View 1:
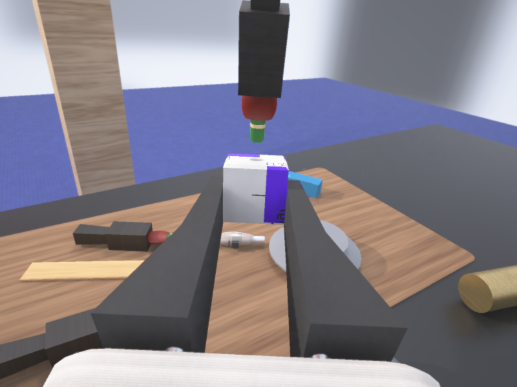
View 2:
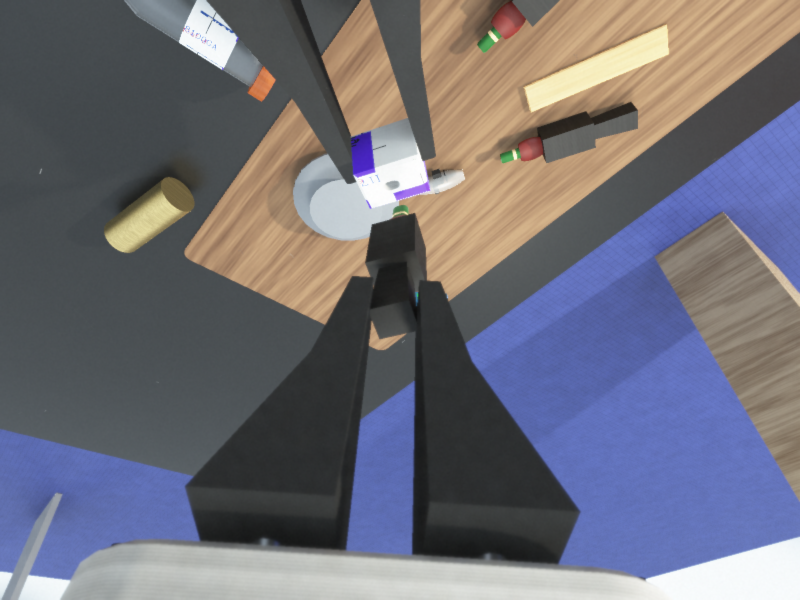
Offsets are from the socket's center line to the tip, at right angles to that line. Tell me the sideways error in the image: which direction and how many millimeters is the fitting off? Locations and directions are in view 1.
Left, 1.0 mm
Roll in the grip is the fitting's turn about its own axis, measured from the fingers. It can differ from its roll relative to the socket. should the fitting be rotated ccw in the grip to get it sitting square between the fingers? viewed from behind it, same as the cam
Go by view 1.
no
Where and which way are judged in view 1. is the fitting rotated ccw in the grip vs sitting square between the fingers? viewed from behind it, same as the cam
yes
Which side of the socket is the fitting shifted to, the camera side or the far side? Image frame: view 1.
The far side, 8.0 mm.
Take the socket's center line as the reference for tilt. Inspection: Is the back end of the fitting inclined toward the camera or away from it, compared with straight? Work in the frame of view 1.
The back end is inclined 22° toward the camera.
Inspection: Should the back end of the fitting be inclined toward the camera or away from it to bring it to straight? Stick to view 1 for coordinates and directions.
The back end should be inclined 22° away from the camera.
